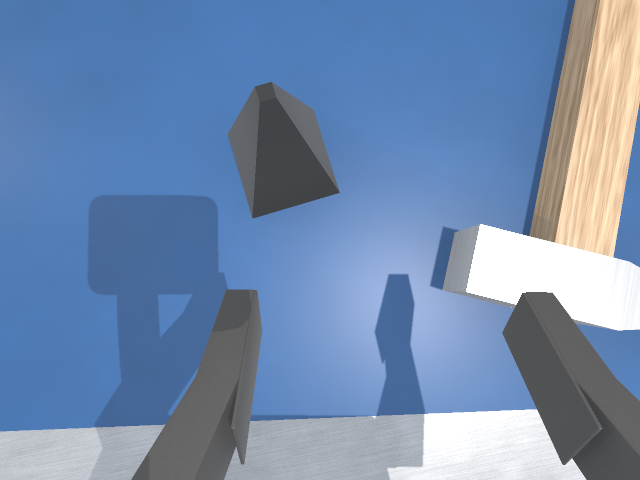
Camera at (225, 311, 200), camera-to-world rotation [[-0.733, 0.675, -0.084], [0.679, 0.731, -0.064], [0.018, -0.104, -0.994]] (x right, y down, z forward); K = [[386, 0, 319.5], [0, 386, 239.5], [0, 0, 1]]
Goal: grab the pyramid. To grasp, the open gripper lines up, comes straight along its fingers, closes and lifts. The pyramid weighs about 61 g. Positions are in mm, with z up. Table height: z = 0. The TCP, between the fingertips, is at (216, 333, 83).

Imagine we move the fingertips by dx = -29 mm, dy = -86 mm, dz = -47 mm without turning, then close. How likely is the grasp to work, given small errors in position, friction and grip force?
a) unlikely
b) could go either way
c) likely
c
